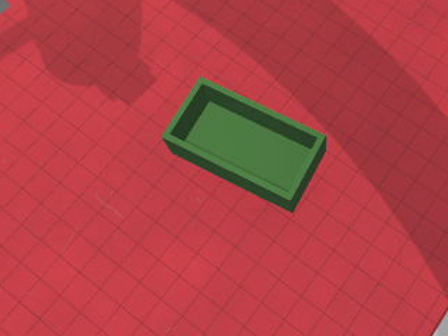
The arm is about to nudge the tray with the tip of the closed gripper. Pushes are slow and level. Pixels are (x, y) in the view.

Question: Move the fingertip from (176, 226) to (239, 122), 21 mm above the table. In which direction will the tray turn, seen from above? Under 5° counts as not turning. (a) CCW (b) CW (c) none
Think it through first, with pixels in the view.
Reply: In the view, it goes mostly up.
The center of mass is at (246, 146). Projected to the push's height, it's at (245, 142).
The push's line passes left of the center of mass.
Pushing up, left of the center of mass, turns it clockwise.
Answer: b
